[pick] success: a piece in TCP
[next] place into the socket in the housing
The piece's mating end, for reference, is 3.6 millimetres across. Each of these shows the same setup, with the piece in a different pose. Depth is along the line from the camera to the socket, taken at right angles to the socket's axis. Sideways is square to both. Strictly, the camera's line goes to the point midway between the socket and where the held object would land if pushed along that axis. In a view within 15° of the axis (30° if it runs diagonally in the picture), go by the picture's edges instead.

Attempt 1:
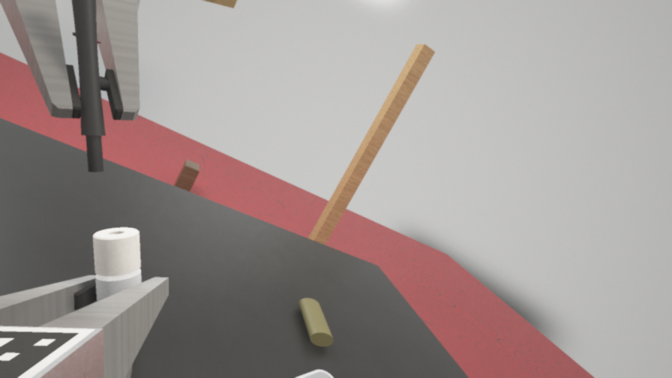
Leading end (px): [96, 171]

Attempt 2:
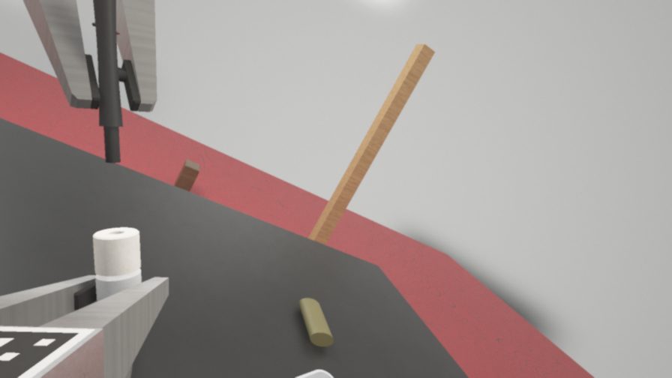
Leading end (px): [113, 162]

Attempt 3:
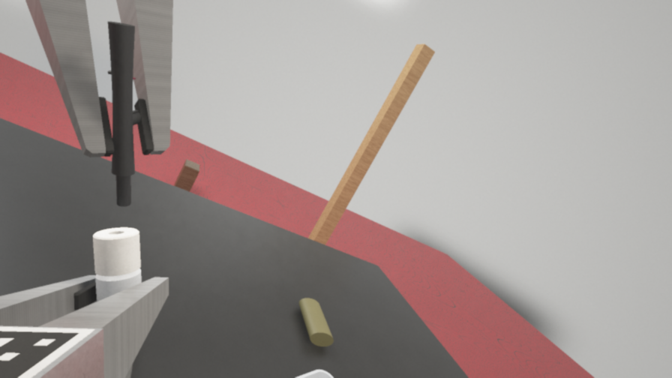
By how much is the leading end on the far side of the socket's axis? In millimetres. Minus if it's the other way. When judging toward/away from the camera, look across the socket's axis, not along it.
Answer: 0.5
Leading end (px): [123, 203]
